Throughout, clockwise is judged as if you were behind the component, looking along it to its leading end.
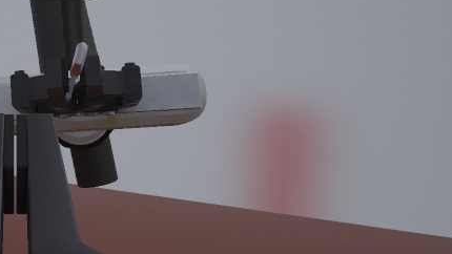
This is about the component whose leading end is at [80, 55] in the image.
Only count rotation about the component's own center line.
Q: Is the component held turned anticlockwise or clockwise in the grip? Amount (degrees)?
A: Anticlockwise, 18.9°
